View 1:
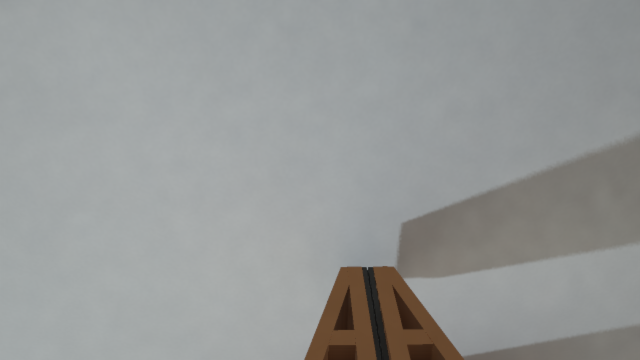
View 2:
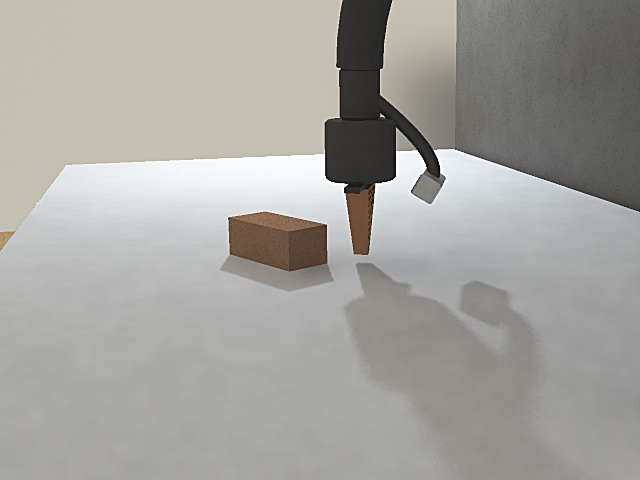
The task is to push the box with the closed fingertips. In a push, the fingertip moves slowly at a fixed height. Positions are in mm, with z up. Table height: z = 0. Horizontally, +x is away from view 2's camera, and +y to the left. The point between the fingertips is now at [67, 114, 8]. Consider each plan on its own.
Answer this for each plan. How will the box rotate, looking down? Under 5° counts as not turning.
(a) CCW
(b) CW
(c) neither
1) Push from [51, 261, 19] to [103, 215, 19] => b
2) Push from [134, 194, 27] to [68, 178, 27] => b
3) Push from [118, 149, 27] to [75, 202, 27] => b
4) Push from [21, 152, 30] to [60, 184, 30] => c
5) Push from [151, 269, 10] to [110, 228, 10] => c
